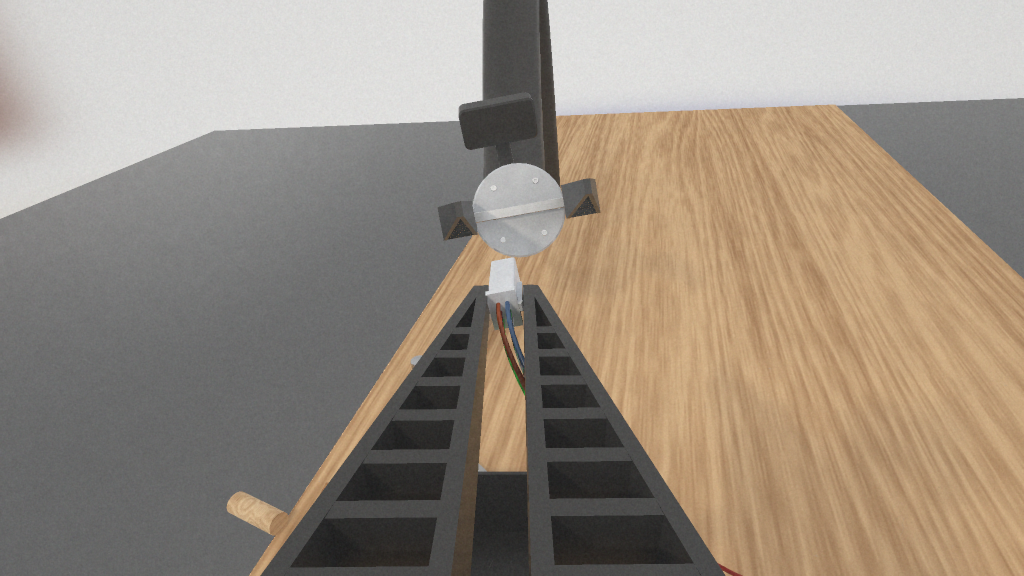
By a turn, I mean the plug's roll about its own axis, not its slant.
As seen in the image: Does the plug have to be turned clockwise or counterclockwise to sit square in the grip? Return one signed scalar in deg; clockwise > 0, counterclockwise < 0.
11
